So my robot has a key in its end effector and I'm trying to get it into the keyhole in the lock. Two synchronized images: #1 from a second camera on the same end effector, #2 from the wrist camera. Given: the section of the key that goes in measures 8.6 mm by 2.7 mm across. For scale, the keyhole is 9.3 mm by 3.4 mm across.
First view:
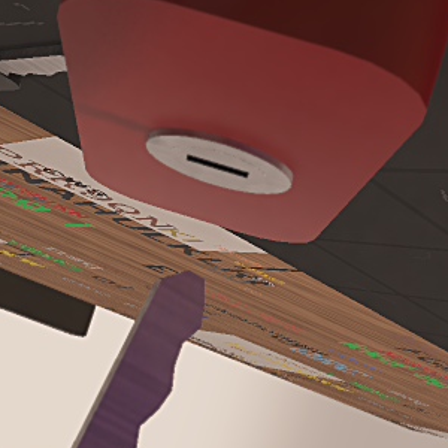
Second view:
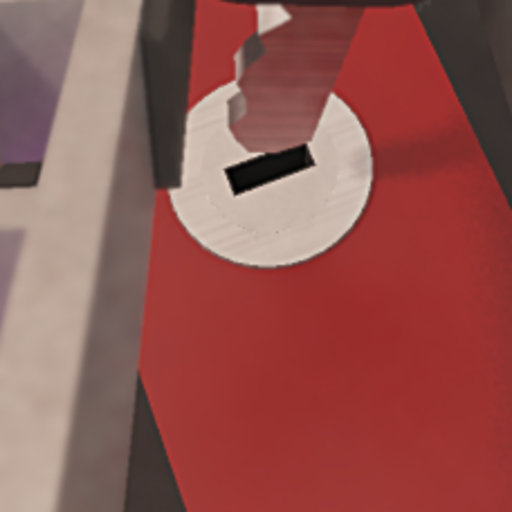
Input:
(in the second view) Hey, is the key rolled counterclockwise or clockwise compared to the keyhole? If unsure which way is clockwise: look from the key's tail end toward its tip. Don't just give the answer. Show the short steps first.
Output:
Across its tip, its midline runs from (248, 139) to (275, 139)
Matched to the keyhole, that would run from (249, 143) to (274, 135)
So it's rolled about 18° clockwise
=> Clockwise
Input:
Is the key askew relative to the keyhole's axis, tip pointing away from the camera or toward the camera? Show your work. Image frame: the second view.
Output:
Tip at (261, 139)
20 mm back along its center line: (291, 50)
If it were straight, that would be at (251, 46)
The difference has a component of 6.4 px toward the camera
At about 10.67 px/mm, that's 6.4 / 10.67 = 0.6 mm
Its tail end leans asin(0.6 / 20) = 2° that way, so its tip points away from the camera
=> Away
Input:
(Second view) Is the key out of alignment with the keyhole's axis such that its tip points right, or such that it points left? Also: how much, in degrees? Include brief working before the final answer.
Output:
Tip at (261, 139)
20 mm back along its center line: (291, 50)
If it were straight, that would be at (251, 46)
The difference has a component of 39.0 px right
At about 11.93 px/mm, that's 39.0 / 11.93 = 3.3 mm
Its tail end leans asin(3.3 / 20) = 9° that way, so its tip points left
=> Left, 9 degrees
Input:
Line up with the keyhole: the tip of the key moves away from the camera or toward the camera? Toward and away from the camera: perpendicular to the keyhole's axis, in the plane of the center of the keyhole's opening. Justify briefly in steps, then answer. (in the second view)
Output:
The second view: tip at (261, 139), keyhole at (269, 167)
The first view: tip at (193, 275), keyhole at (217, 165)
Let g be the gap along the axis, d the offset away from the second view's camera, and s the offset to the right in the second view
s ≈ -0.5 mm
In the second view it looks 2.7 mm out along the axis: 0.37 g + 0.93 d = 2.7
In the first view it looks 15.4 mm out along the axis: 0.96 g + 0.26 d - 0.07 s = 15.4
Solving: g = 17.1 mm, d = -3.9 mm
=> Away
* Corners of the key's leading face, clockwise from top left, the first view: (182, 271), (189, 270), (204, 279), (197, 280)
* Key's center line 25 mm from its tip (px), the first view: (113, 435)
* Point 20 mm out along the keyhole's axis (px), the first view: (175, 296)
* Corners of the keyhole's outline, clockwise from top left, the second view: (223, 168), (304, 138), (316, 165), (234, 196)
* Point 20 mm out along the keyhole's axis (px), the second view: (261, 88)
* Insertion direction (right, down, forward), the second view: [-0.03, 0.48, 0.88]
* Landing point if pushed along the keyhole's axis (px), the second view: (268, 202)
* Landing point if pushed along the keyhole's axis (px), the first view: (229, 162)
